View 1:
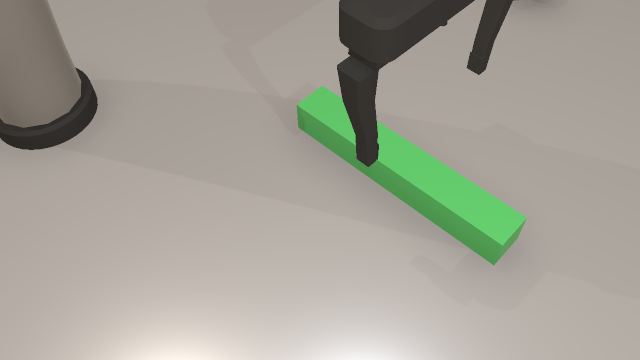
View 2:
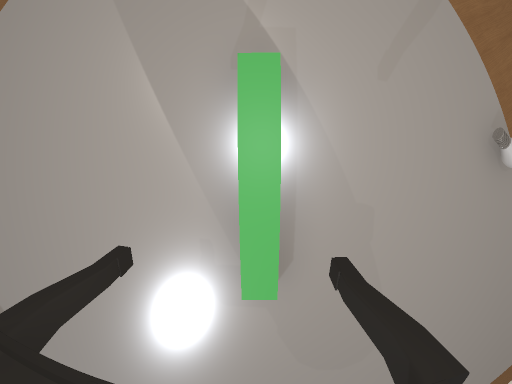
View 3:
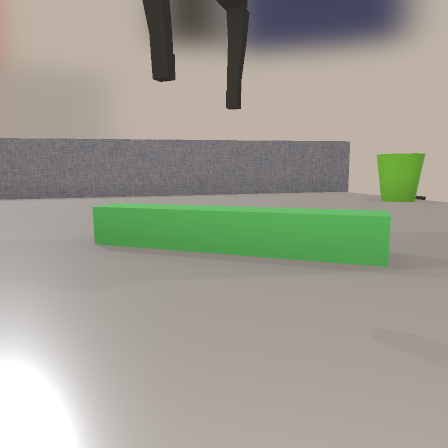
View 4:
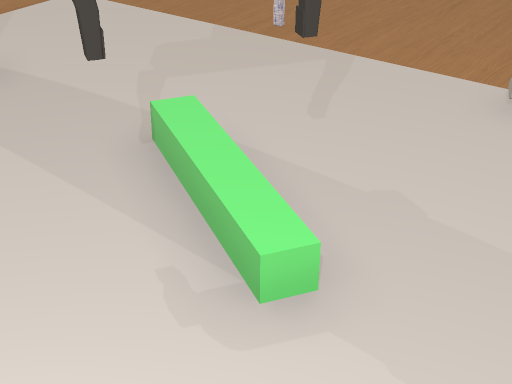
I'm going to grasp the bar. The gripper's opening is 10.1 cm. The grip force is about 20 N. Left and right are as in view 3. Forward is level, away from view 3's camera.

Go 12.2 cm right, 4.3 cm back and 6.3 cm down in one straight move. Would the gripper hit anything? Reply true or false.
false
